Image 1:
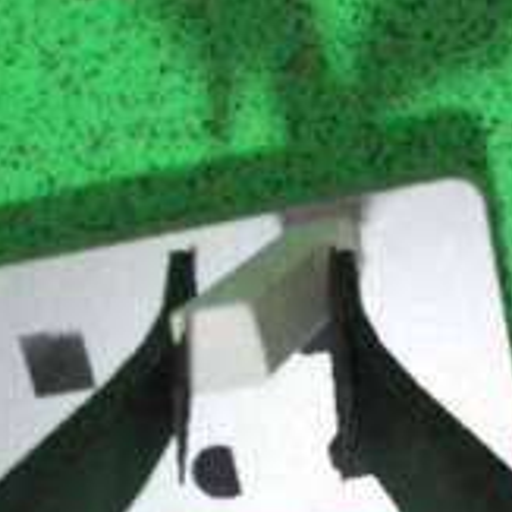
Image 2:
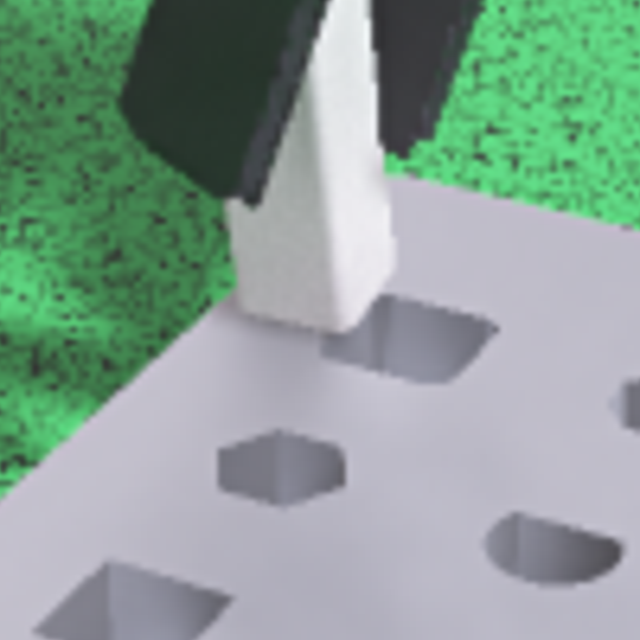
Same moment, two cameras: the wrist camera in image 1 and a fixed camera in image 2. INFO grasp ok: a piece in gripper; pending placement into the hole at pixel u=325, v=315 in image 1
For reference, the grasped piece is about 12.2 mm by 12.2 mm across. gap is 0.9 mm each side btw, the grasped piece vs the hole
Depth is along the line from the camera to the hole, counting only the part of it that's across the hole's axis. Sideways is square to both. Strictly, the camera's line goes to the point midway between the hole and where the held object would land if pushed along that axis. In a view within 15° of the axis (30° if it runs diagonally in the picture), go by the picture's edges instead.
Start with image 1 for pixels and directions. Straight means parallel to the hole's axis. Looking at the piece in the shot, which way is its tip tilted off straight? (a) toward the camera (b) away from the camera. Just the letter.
a

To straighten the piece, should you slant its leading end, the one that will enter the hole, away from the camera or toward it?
away

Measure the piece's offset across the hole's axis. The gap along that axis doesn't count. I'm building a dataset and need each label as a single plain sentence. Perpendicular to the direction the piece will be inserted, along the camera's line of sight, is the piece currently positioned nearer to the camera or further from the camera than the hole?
It is positioned nearer to the camera.

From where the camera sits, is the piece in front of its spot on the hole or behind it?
in front

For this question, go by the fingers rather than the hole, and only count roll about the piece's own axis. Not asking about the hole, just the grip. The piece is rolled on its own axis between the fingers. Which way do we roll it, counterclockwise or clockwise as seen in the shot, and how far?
Clockwise, 16°

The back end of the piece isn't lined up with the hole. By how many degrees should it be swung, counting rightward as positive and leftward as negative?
+9°

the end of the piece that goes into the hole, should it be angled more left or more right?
left
